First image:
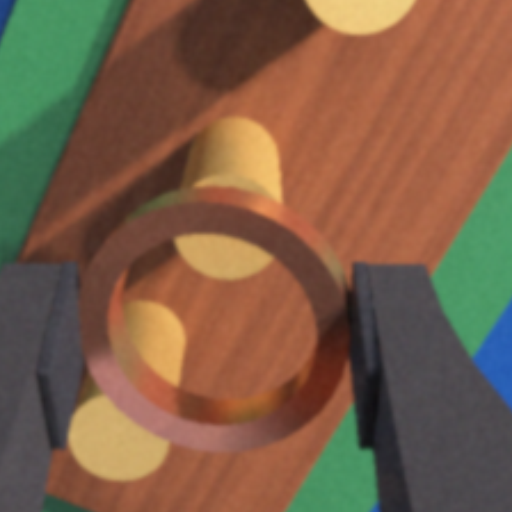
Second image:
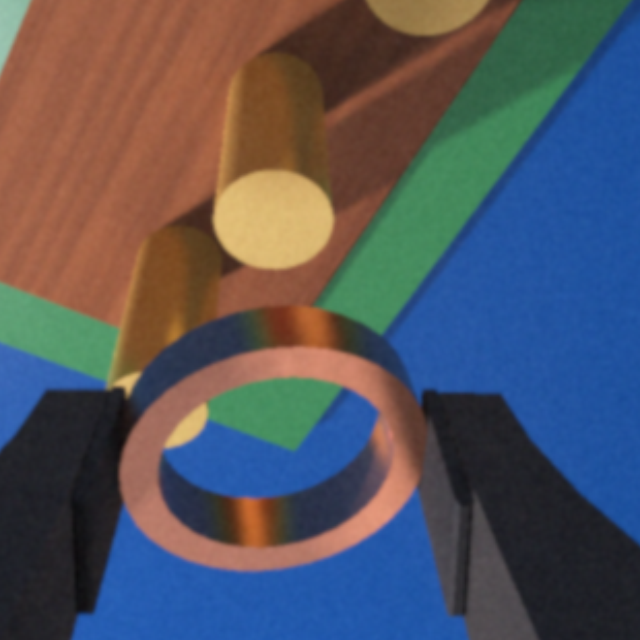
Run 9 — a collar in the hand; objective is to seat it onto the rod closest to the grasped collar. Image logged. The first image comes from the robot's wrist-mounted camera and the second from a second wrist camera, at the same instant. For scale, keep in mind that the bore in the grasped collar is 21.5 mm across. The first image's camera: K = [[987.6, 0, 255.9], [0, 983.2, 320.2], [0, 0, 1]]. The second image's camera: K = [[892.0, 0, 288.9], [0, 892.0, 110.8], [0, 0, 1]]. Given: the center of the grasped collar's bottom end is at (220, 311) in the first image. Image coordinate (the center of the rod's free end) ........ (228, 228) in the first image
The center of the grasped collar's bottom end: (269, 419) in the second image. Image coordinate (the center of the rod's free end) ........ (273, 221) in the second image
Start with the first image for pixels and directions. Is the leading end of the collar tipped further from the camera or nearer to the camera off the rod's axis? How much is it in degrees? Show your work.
Leading end at (220, 311)
10 mm back along its center line: (203, 352)
If it were straight, that would be at (217, 352)
The difference has a component of 2.0 px further from the camera
At about 9.2 px/mm, that's 2.0 / 9.2 = 0.2 mm
Its rear end leans asin(0.2 / 10) = 1° that way, so its leading end points nearer to the camera
Answer: 1° nearer

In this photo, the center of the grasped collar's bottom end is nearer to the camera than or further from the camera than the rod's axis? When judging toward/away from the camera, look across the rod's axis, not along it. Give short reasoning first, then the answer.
The first image: leading end at (220, 311), rod at (228, 228)
The second image: leading end at (269, 419), rod at (273, 221)
Let g be the gap along the axis, d the offset away from the first image's camera, and s the offset to the right in the first image
s ≈ -0.1 mm
In the first image it looks 8.9 mm out along the axis: 0.32 g + 0.95 d = 8.9
In the second image it looks 18.9 mm out along the axis: 0.57 g - 0.82 d - 0.07 s = 18.9
Solving: g = 31.4 mm, d = -1.2 mm
Answer: nearer

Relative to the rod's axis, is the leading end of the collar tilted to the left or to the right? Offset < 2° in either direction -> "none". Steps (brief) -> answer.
Leading end at (220, 311)
10 mm back along its center line: (203, 352)
If it were straight, that would be at (217, 352)
The difference has a component of 13.9 px to the left
At about 10.28 px/mm, that's 13.9 / 10.28 = 1.4 mm
Its rear end leans asin(1.4 / 10) = 8° that way, so its leading end points to the right
Answer: right
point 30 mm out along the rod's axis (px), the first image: (221, 315)
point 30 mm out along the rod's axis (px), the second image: (270, 398)
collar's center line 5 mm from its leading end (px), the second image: (276, 461)
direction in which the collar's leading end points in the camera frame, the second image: [-0.14, -0.45, 0.88]
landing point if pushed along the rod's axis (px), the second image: (273, 228)
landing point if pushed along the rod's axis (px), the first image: (228, 219)
